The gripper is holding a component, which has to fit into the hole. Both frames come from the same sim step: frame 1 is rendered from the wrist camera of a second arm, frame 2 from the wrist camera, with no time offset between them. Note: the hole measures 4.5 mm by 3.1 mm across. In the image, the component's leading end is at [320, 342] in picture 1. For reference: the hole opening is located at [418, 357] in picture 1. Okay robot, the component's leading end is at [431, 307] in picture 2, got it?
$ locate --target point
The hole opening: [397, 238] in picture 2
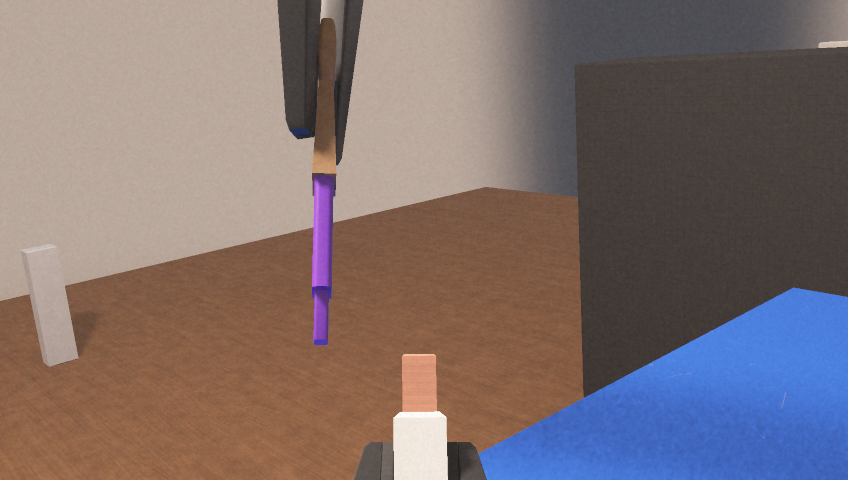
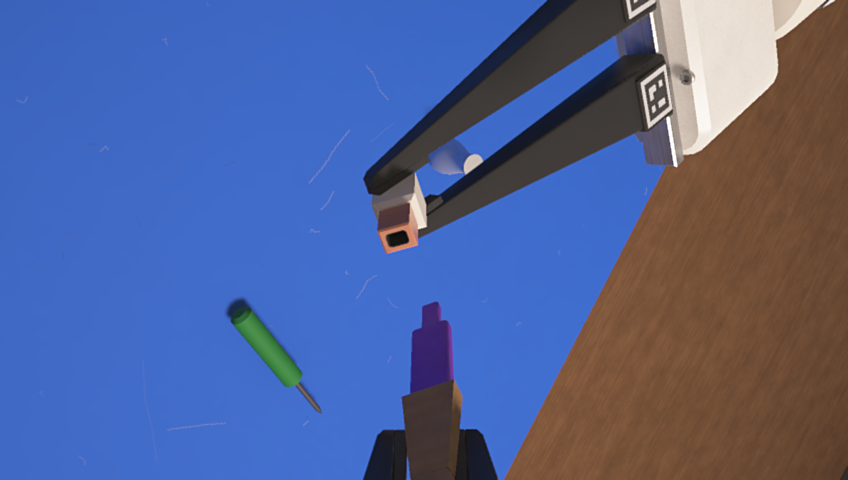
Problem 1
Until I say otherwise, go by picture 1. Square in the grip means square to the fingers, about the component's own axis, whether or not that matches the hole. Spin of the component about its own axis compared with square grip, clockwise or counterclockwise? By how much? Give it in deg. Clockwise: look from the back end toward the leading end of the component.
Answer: Counterclockwise, 22°
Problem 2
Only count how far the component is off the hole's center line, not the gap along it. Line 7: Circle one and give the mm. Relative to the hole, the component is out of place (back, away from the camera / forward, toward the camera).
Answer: Forward, toward the camera, 1.6 mm
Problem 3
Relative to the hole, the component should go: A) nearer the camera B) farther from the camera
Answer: B
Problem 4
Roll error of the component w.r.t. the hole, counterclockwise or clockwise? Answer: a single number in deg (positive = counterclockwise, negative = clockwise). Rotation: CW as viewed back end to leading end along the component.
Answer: 6
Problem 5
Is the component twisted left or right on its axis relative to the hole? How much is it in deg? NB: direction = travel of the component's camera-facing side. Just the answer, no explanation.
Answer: Right, 6°
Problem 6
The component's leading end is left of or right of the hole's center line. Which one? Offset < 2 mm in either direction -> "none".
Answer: Left
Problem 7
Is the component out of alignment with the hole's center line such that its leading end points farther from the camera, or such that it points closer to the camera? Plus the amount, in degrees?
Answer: 0°
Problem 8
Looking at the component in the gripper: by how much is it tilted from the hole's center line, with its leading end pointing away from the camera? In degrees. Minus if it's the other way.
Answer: 0
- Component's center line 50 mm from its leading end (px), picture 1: [326, 97]
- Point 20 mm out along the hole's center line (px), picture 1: [417, 253]
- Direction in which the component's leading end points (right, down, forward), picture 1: [0.02, 0.94, -0.34]
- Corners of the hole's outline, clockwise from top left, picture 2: [385, 235], [405, 230], [409, 242], [389, 247]
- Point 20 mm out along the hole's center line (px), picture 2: [394, 286]
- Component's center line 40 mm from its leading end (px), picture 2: [432, 429]
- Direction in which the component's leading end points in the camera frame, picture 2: [0.01, -0.48, 0.88]
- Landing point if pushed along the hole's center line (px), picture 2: [431, 301]
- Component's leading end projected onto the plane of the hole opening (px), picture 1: [320, 356]
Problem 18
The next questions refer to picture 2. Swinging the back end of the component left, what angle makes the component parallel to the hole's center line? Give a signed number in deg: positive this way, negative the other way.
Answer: 0
